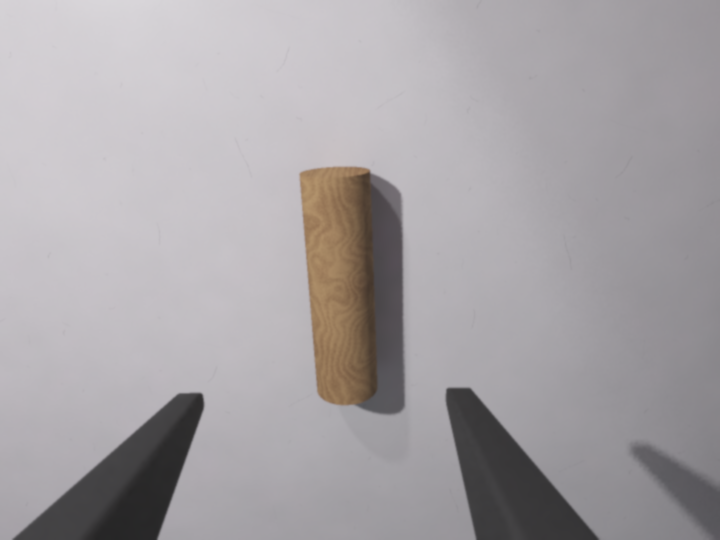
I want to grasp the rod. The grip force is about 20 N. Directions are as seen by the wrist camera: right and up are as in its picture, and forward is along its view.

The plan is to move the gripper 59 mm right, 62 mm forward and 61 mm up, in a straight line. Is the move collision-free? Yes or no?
Yes

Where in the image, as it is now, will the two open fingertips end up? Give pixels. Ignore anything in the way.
(403, 204) and (568, 201)

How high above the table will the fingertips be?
52 mm
